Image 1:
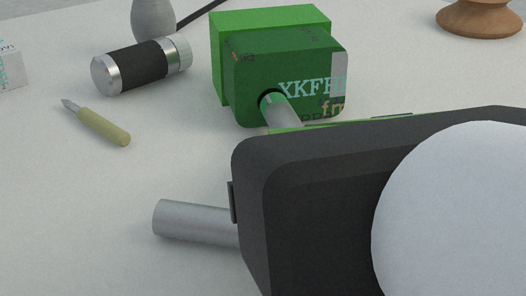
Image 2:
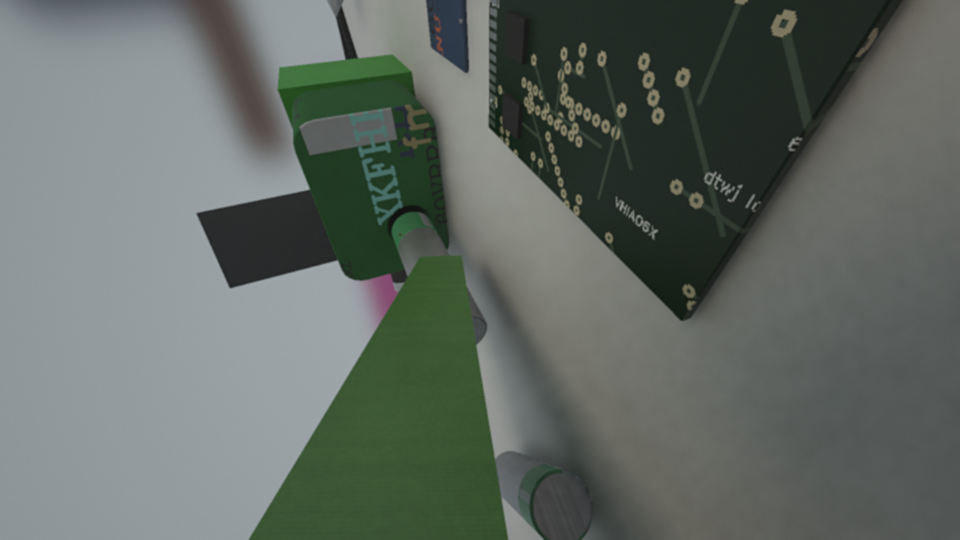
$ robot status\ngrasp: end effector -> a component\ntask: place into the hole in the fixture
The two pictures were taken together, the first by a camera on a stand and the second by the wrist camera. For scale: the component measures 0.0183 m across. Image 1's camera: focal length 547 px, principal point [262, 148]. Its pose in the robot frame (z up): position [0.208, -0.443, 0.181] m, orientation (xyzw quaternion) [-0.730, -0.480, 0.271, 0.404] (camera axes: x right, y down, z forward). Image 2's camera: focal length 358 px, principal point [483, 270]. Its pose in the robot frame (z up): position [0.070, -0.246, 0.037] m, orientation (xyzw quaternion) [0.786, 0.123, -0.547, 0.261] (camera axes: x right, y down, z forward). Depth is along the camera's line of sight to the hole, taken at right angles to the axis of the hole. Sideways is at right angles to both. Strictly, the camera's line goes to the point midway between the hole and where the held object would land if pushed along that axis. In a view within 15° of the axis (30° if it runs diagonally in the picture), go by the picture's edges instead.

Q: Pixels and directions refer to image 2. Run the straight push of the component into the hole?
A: Yes. It's lined up and straight, so guide it straight in.
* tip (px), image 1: [273, 104]
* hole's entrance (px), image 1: [272, 102]
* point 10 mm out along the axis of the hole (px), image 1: [276, 109]
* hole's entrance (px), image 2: [410, 225]
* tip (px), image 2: [412, 229]
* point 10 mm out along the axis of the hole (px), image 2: [416, 237]
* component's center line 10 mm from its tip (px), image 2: [417, 241]
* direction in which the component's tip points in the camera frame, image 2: [-0.38, -0.61, 0.70]
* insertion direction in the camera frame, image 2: [-0.38, -0.61, 0.70]
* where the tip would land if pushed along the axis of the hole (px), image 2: [410, 225]
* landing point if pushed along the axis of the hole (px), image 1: [272, 102]
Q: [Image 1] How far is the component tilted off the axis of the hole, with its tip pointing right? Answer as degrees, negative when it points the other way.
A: 0
